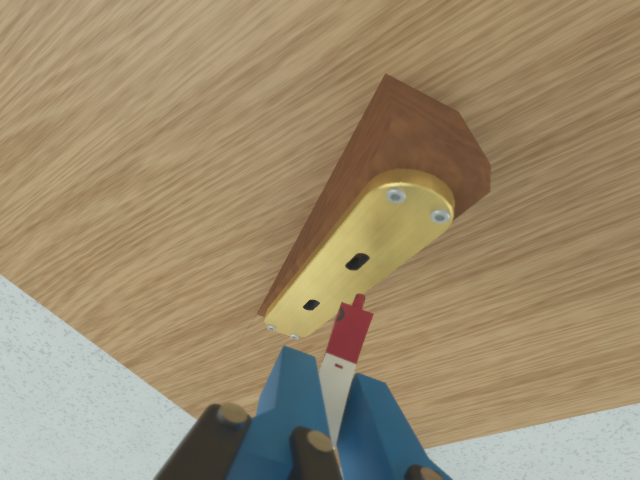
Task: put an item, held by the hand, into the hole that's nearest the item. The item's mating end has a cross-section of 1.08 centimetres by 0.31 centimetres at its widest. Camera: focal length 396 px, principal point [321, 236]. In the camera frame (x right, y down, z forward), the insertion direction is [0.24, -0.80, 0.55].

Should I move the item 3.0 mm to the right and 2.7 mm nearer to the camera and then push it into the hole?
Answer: Not yet. That move goes the wrong way. Swing the item's back end 5 degrees to the right and 5 degrees further from the camera, pivoting on its tip. Twist it 15 degrees clockwise, as seen from its back end. Shift the item 3.0 mm to the left and 2.7 mm nearer to the camera. Then slide it straight in.
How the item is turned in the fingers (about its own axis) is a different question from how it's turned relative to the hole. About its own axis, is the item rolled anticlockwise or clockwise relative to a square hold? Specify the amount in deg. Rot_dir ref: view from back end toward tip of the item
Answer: anticlockwise, 15 degrees
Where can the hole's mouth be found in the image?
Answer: [357, 262]
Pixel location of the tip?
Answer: [358, 301]
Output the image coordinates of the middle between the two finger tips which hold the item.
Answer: [323, 390]
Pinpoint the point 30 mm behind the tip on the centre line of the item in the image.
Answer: [327, 398]
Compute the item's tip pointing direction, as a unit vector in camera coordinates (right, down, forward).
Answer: [0.32, -0.73, 0.60]
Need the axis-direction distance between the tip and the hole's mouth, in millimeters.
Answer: 12.1 mm
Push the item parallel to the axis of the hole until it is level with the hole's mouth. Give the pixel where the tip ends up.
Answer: [365, 268]
